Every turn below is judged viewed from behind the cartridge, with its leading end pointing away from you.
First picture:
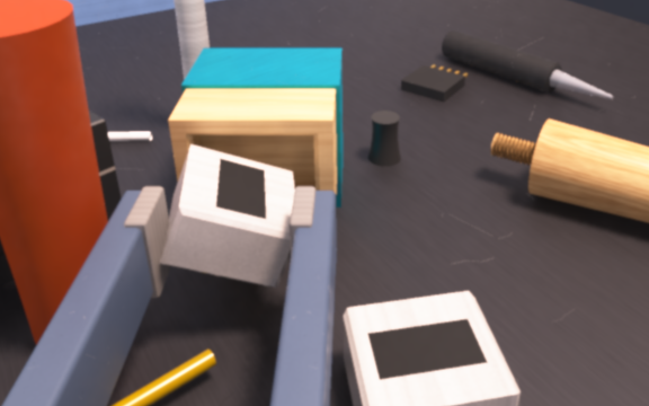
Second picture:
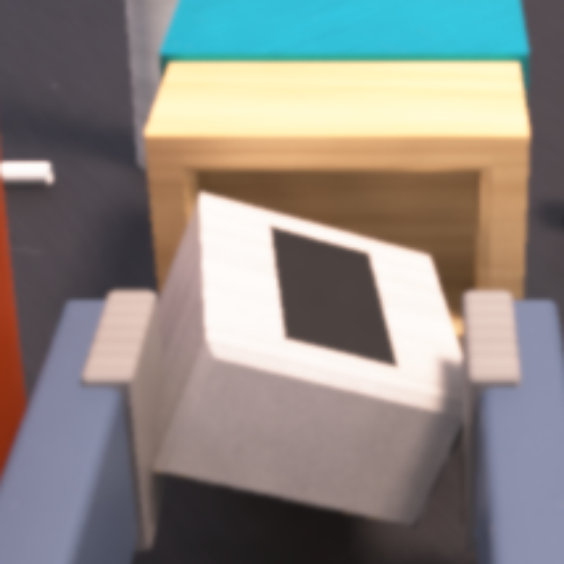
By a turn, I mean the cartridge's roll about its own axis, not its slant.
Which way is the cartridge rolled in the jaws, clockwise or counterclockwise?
Clockwise
